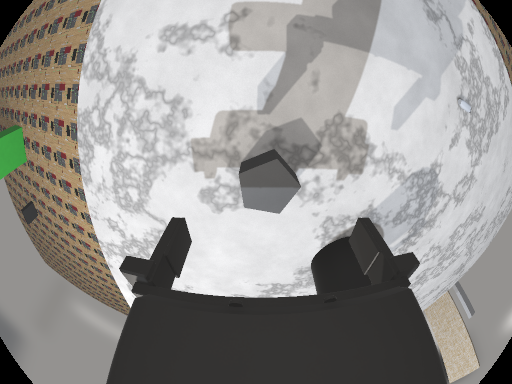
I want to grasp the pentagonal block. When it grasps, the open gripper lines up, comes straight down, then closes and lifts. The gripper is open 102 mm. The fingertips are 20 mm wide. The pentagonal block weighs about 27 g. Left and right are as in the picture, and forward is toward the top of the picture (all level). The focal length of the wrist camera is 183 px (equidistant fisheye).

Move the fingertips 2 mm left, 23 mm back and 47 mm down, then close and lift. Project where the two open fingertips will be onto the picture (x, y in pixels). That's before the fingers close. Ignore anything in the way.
(207, 213) and (322, 213)

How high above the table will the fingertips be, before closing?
12 mm

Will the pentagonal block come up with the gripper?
No.

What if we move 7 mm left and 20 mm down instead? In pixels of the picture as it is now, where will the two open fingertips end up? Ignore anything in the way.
(188, 210) and (333, 211)

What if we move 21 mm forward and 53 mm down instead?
(204, 164) and (332, 166)

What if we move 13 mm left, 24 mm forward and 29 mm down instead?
(178, 173) and (328, 174)
